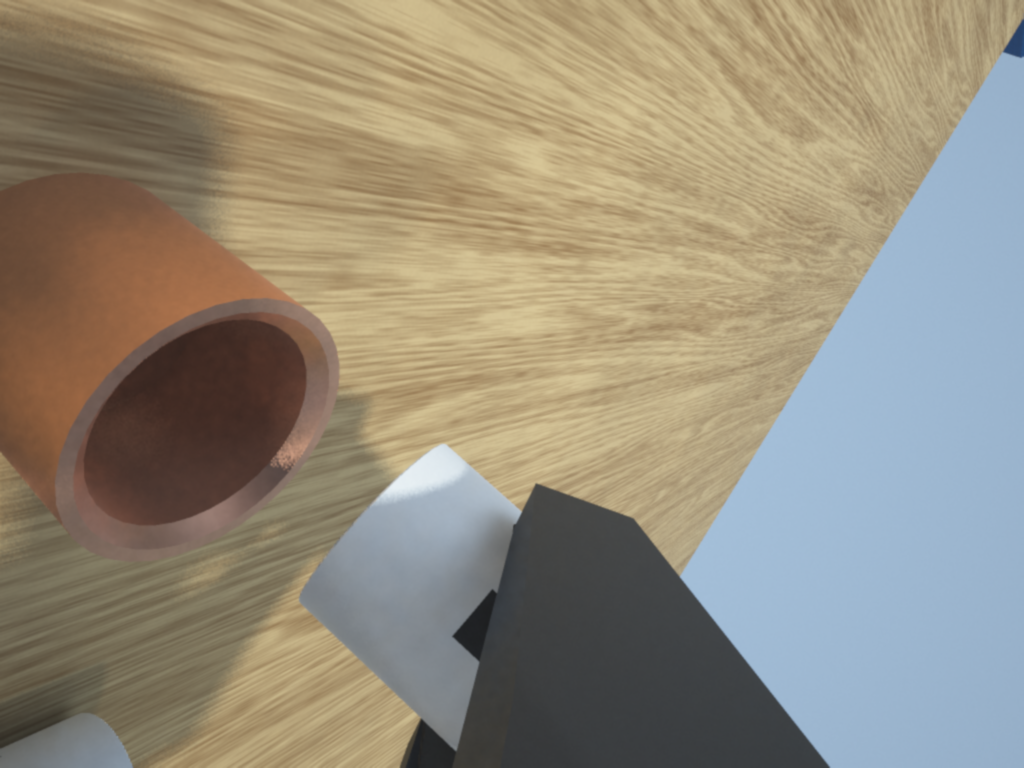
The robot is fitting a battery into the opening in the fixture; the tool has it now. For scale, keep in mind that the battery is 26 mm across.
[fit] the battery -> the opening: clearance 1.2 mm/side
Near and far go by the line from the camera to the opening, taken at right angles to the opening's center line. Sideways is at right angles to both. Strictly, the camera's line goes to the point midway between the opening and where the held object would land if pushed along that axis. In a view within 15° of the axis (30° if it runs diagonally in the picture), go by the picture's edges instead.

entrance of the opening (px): (217, 435)
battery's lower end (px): (374, 519)
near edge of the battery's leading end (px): (364, 507)
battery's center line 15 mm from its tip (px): (463, 601)
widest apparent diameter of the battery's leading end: 215 px
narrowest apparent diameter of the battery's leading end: 27 px
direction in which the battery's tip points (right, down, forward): [-0.75, -0.65, 0.12]
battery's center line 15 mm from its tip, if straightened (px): (459, 595)
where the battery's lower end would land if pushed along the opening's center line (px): (297, 452)
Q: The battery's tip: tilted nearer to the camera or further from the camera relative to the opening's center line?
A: nearer
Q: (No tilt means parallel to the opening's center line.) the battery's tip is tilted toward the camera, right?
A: yes
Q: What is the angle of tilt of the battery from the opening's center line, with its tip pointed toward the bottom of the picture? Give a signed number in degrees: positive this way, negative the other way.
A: -1
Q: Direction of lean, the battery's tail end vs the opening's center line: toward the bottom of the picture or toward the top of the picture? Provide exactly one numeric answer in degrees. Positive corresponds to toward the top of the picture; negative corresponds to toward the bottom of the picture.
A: -1
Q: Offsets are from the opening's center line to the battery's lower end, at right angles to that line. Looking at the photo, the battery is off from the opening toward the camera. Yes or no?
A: No
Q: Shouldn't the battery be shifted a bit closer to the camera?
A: Yes
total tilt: 19°
